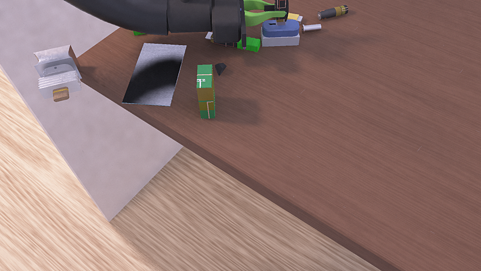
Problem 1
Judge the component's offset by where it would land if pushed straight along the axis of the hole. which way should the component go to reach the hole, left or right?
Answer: left

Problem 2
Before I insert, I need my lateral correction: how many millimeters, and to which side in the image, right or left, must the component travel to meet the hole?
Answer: 10.9 mm, left
